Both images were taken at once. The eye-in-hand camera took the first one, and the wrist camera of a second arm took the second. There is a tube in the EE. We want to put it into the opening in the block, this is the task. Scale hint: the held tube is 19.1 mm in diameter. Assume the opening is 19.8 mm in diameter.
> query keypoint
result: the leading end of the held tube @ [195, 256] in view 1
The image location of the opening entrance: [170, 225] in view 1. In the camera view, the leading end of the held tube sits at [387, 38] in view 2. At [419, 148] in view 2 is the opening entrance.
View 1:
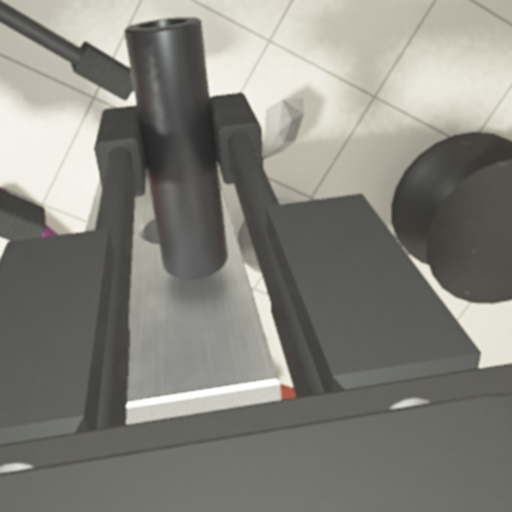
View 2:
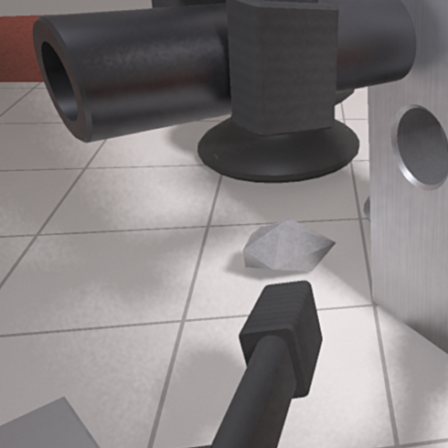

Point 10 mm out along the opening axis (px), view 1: [167, 199]
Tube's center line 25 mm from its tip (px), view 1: [184, 178]
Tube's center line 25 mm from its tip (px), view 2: [294, 50]
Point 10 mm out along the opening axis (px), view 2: [389, 158]
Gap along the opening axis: 4 mm
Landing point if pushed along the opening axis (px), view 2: [402, 36]
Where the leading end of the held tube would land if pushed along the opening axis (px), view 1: [196, 270]
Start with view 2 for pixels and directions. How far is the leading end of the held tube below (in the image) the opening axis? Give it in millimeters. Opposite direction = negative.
-26
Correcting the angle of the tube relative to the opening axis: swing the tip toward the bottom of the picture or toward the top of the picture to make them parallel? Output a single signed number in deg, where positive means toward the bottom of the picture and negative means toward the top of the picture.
-1
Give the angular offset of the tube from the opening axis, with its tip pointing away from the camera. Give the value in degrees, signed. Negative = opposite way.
1
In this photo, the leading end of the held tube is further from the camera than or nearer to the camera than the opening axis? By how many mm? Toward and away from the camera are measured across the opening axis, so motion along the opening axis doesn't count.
4 mm nearer
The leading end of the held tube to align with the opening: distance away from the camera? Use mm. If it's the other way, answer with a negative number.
4
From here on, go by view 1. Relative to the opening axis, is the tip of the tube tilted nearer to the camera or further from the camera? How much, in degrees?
1° further
